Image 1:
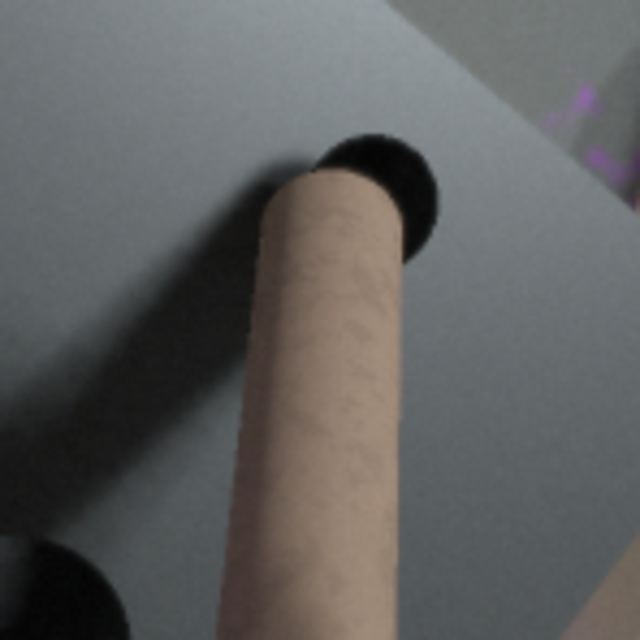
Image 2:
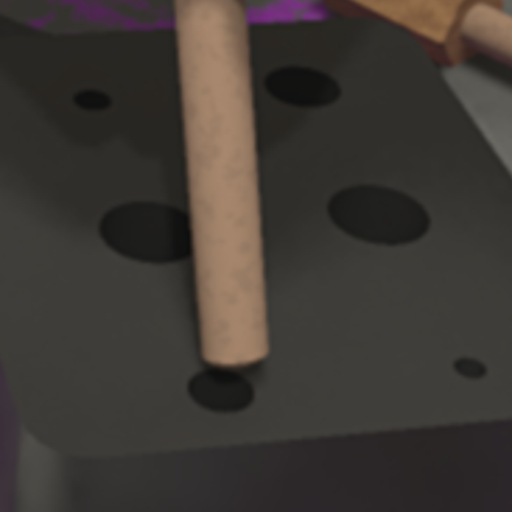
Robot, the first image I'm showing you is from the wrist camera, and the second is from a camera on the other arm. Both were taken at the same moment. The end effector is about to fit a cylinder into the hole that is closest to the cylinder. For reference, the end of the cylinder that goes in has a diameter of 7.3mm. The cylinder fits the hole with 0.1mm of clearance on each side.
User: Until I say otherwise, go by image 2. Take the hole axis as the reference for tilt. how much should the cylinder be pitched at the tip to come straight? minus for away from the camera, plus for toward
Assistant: -20.3°

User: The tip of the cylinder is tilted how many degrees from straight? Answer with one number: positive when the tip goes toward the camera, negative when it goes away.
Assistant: +20.3°

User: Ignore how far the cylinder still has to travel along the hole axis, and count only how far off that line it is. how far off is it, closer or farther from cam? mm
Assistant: farther, 2 mm

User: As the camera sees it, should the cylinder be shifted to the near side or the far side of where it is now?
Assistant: the near side

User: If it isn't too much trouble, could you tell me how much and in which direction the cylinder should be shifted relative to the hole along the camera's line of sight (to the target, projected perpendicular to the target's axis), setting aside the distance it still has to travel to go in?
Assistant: 2 mm toward the camera

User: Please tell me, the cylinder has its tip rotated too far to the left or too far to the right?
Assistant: Too far to the right.

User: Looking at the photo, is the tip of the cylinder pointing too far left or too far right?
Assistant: It's pointing too far right.

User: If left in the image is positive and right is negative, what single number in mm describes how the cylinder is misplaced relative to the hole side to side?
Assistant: -1 mm
